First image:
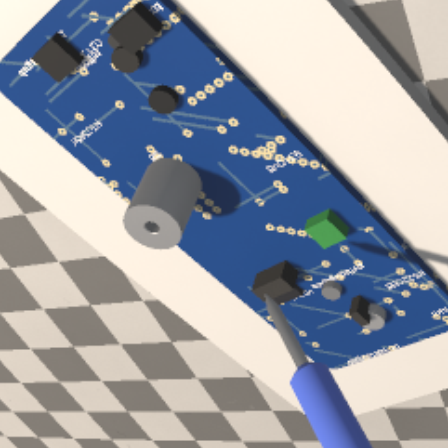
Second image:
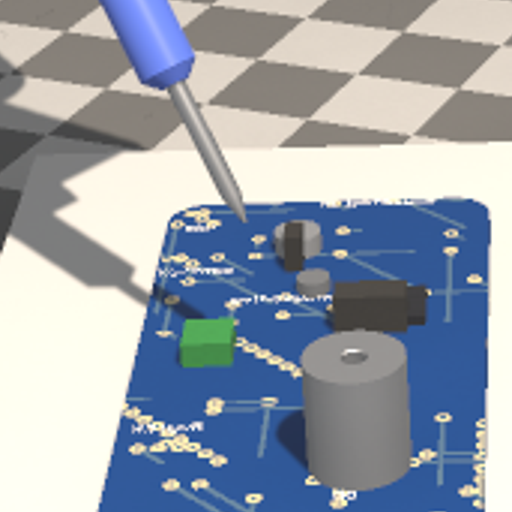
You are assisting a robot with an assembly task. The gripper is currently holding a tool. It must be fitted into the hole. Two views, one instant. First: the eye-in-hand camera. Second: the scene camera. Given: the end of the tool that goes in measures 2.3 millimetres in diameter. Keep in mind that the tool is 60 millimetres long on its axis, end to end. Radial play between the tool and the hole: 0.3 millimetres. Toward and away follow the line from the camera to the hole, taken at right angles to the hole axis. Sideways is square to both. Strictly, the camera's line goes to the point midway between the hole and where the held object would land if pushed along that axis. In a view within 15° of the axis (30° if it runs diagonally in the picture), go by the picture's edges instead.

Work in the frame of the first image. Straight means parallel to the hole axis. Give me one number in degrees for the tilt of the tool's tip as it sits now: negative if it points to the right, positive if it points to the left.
+32.7°
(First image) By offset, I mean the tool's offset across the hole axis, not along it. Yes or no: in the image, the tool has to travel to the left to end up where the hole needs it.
Yes
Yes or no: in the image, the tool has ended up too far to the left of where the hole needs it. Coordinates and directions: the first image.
No
